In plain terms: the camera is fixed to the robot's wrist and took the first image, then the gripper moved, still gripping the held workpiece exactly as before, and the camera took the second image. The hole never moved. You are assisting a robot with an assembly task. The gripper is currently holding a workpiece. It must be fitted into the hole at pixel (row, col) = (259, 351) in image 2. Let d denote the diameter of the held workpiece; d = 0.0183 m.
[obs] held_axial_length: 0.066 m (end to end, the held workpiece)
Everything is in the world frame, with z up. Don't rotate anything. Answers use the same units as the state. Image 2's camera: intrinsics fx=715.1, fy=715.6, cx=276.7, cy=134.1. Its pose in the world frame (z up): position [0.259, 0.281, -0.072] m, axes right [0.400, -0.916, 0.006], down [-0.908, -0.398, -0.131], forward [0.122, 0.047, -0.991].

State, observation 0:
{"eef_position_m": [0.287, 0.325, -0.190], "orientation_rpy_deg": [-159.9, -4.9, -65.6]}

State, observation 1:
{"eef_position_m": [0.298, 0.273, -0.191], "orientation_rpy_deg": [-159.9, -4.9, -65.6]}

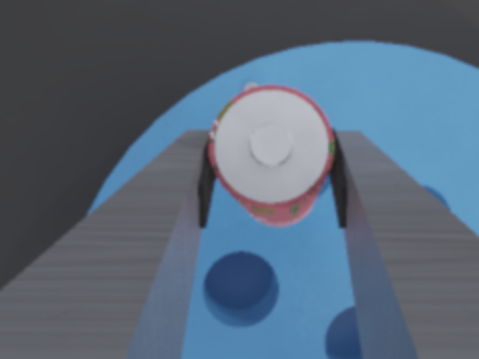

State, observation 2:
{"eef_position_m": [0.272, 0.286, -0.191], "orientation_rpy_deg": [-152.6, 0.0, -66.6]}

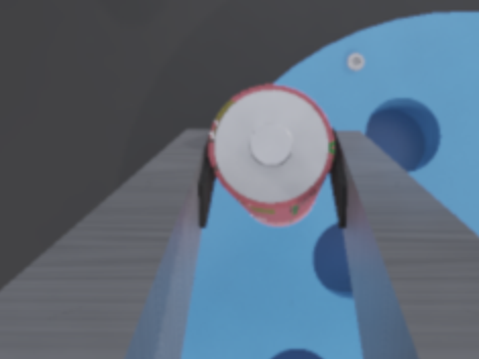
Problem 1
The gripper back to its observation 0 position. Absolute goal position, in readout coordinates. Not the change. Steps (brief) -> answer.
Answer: Now at [0.272, 0.286, -0.191]
Move by [0.015, 0.039, 0.001]
x: 0.272 + 0.015 = 0.287
y: 0.286 + 0.039 = 0.325
z: -0.191 + 0.001 = -0.190
Final answer: [0.287, 0.325, -0.190]
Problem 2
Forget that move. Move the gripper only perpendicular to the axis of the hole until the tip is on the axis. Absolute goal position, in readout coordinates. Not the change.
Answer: [0.264, 0.261, -0.191]
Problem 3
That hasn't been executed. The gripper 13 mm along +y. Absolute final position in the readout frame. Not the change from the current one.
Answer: [0.272, 0.299, -0.191]
